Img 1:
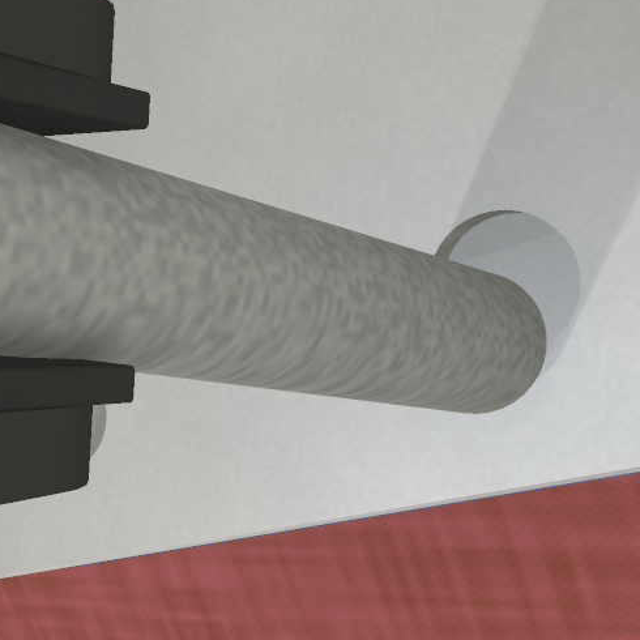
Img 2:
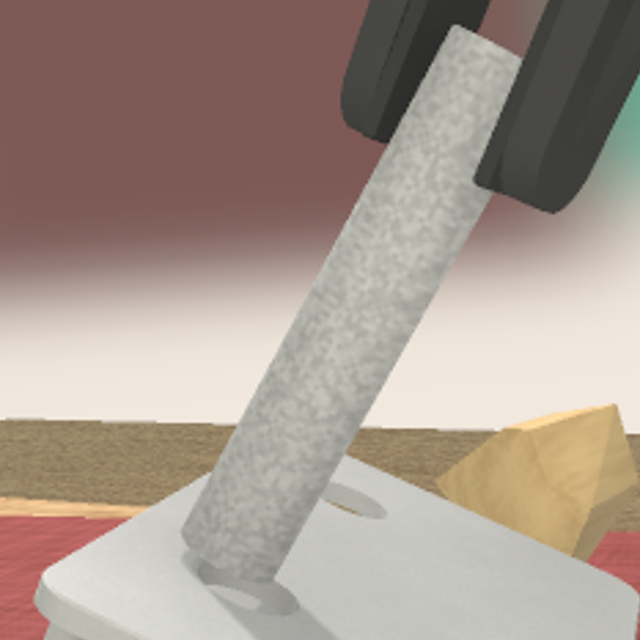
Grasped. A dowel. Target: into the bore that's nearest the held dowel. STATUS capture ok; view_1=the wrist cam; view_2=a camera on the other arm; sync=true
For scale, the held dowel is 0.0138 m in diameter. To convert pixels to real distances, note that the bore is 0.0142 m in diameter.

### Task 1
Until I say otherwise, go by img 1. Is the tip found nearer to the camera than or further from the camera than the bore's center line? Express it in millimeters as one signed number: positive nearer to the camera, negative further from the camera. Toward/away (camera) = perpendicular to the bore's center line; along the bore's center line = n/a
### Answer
-1.9

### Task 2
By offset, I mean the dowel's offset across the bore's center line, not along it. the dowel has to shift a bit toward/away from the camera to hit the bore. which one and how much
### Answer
toward, 1.9 mm

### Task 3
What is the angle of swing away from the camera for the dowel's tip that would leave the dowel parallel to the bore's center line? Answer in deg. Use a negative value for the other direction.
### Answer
4

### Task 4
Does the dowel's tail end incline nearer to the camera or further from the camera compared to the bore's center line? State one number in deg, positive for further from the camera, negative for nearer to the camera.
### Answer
4

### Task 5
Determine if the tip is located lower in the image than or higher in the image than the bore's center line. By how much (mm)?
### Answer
Lower, 5.8 mm

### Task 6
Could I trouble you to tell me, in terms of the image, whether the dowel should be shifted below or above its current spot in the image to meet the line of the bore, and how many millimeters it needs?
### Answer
Above, 5.8 mm
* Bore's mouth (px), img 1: (501, 283)
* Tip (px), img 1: (472, 342)
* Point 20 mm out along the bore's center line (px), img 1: (409, 274)
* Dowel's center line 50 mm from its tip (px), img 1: (126, 268)
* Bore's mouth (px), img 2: (248, 588)
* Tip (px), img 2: (227, 554)
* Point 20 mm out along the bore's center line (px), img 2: (305, 448)
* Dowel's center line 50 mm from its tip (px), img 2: (416, 211)
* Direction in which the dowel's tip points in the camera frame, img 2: [-0.46, 0.83, 0.30]
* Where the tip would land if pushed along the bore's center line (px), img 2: (222, 565)
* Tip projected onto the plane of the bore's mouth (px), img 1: (479, 342)

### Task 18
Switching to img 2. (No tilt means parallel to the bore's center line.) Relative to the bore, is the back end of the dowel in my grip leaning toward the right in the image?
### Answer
Yes

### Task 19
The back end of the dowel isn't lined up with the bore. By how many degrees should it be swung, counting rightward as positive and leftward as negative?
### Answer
-7°
